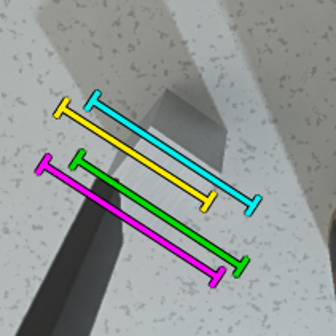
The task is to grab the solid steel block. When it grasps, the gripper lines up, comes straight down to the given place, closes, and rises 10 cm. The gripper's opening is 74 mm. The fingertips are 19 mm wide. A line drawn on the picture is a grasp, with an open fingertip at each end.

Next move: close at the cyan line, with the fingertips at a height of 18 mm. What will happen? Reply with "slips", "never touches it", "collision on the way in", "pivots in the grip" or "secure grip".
secure grip
